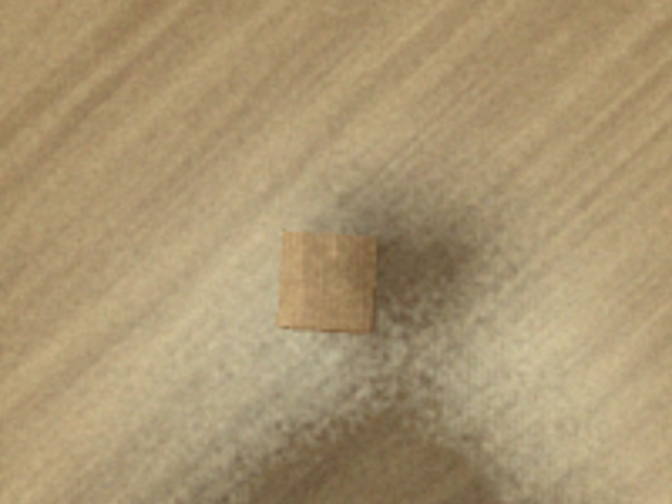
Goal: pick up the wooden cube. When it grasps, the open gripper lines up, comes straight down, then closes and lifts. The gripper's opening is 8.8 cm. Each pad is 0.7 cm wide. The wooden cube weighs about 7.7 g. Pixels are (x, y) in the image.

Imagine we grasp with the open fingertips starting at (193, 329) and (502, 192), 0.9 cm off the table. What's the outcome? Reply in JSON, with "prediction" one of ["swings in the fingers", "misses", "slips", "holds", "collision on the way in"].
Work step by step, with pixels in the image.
Way in: clear.
The fingers overlap it by 1.4 cm from their tips.
Width at the pads: 2.7 cm
Once gripped, the pads press on it about 10° from head-on.
Weight: about 7.7 g
Center of mass: (329, 285), 0.5 cm horizontally from the middle of where it's gripped
The pads can hold that.
Answer: {"prediction": "holds"}
